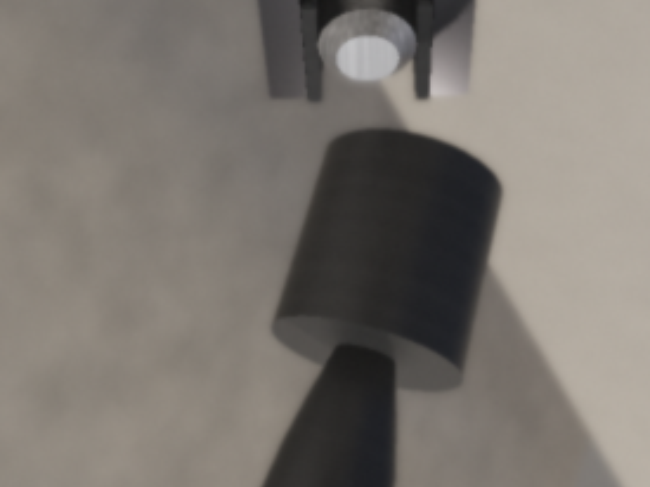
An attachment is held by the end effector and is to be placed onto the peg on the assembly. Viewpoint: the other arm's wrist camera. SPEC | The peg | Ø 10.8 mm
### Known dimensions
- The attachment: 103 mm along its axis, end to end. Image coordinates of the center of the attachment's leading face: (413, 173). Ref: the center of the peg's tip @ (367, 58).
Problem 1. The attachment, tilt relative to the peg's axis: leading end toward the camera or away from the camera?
toward

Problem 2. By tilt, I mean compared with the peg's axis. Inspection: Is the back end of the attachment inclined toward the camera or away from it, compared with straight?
The back end is inclined 13° away from the camera.

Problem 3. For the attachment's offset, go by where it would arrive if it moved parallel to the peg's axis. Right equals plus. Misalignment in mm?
4.4 mm

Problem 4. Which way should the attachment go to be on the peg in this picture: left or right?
left

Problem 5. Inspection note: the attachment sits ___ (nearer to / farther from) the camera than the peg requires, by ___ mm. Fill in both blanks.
Farther from, 6.6 mm

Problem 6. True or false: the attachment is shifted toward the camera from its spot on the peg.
False

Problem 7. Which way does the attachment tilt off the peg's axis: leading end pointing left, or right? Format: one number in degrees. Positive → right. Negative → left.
16

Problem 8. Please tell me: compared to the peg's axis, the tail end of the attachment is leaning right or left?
left
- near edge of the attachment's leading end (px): (406, 128)
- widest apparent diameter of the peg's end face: 62 px
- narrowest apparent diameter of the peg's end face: 44 px
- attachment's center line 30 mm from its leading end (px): (339, 456)
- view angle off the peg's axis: 44°
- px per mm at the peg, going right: 9.2
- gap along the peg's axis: 10.8 mm
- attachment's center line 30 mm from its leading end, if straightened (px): (428, 442)
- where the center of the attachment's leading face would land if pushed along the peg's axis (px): (408, 99)
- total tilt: 20°
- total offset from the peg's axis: 7.9 mm
